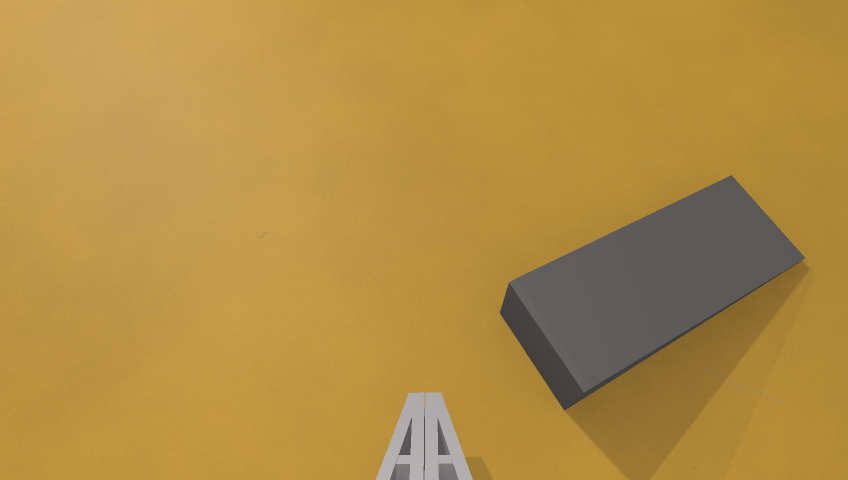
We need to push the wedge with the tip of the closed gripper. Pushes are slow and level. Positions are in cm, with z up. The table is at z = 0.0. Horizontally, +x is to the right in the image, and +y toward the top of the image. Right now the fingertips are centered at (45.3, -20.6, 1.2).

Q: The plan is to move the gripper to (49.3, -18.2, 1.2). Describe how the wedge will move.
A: It slides along with almost no turn.

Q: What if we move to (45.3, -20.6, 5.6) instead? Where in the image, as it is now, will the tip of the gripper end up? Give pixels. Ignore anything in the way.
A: (421, 374)
